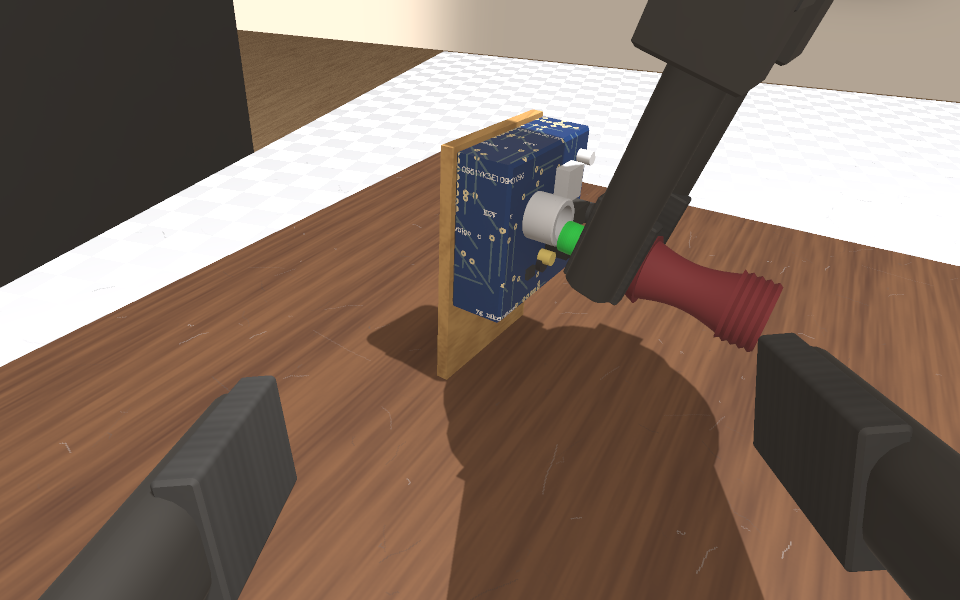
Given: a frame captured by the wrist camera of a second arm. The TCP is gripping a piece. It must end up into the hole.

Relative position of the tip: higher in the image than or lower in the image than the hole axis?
Lower
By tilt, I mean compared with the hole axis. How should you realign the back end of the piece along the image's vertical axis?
Tilt it up
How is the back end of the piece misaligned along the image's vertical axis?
Tilted down
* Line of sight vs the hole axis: 68.2°
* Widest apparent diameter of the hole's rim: 37 px
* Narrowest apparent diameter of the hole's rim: 13 px
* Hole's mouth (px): (563, 223)
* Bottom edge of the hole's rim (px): (558, 240)
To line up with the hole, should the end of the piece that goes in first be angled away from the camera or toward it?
away
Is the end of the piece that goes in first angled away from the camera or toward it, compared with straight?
toward
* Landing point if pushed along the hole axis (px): (562, 234)
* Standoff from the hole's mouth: 0.7 mm
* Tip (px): (564, 235)
